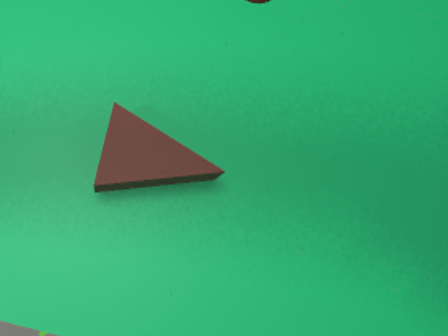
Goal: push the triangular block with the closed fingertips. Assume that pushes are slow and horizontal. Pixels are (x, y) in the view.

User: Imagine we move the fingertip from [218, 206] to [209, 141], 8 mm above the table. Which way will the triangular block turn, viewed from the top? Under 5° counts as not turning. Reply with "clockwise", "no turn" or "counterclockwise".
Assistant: counterclockwise
